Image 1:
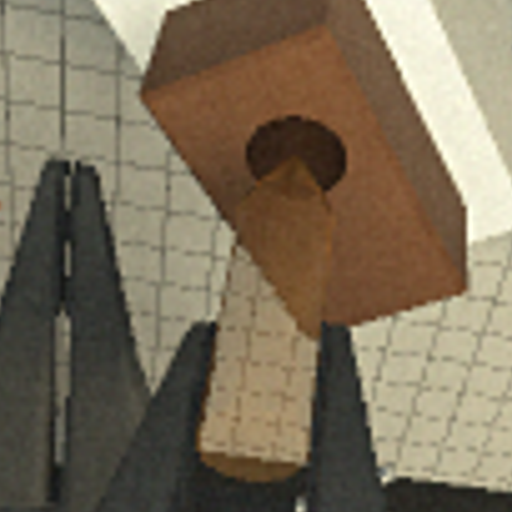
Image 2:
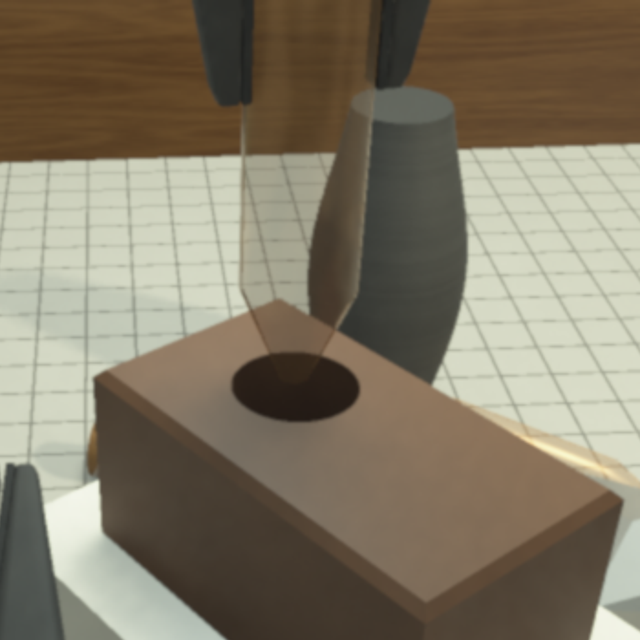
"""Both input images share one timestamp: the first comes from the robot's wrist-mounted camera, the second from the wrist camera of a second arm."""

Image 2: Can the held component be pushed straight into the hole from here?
Yes. It's lined up and straight, so push it straight in.

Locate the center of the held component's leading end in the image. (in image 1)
(293, 165)

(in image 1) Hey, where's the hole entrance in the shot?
(296, 158)

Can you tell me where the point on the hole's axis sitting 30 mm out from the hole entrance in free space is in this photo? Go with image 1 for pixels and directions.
(280, 272)

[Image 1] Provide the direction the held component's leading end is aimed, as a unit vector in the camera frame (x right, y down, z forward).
[0.00, -0.69, 0.73]

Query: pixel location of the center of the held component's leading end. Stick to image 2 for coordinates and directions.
(293, 376)

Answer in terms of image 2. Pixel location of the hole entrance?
(295, 385)

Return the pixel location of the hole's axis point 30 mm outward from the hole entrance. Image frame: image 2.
(305, 185)

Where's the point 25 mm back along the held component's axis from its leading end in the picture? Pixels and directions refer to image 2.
(302, 210)

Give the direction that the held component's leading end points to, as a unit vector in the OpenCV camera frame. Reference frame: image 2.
[0.01, 0.81, 0.58]

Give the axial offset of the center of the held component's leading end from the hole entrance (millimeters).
1.8

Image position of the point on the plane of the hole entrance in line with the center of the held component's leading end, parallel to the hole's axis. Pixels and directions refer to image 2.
(293, 386)

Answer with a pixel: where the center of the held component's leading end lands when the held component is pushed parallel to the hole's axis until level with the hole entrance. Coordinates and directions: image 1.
(294, 159)
